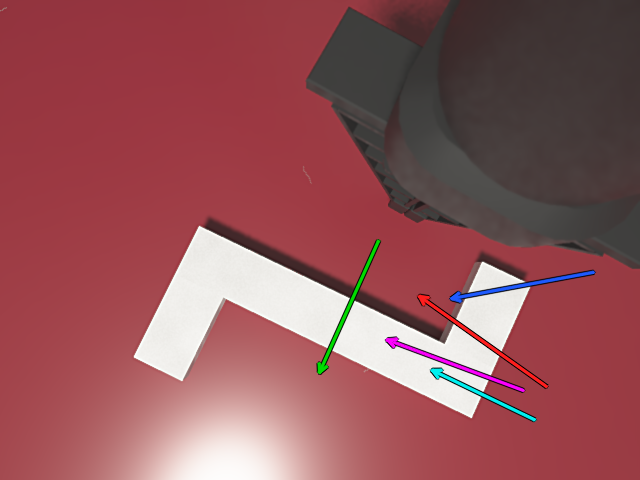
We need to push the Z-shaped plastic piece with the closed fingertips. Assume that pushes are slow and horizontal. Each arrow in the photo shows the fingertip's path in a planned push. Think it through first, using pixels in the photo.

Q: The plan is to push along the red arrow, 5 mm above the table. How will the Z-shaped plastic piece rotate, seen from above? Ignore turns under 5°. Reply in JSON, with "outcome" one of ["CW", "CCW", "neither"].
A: Center of mass: (333, 319)
Path: (546, 386) to (419, 296)
Looking along the push, its line passes 31 mm right of the center of mass.
Pushing on the right turns it counterclockwise.
Answer: {"outcome": "CCW"}
